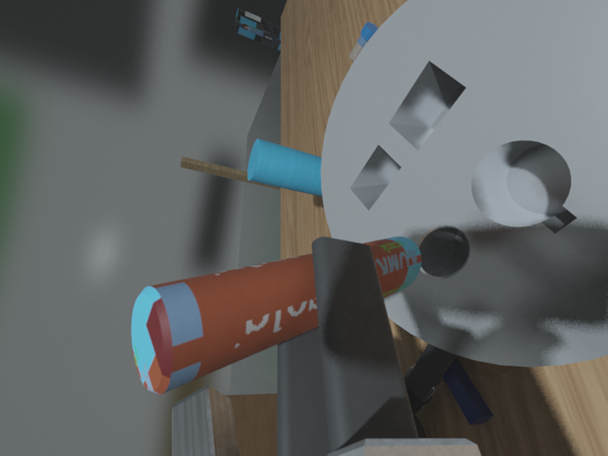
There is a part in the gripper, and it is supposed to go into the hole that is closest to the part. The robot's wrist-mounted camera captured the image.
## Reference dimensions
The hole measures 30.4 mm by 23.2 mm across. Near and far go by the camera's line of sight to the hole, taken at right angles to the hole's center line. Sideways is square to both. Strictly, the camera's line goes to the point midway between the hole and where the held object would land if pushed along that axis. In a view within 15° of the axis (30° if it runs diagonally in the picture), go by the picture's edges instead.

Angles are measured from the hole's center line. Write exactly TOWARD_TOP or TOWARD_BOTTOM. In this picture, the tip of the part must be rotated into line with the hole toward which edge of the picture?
TOWARD_TOP

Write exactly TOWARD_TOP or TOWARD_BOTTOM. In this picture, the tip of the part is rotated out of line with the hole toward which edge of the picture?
TOWARD_BOTTOM

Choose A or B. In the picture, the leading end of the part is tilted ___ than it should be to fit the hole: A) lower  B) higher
A

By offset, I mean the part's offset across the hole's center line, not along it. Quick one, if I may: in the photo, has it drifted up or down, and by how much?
Up, 2.5 mm

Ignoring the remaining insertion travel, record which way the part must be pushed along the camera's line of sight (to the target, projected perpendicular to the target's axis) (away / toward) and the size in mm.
Away, 4.8 mm

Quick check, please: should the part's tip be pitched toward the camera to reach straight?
Yes
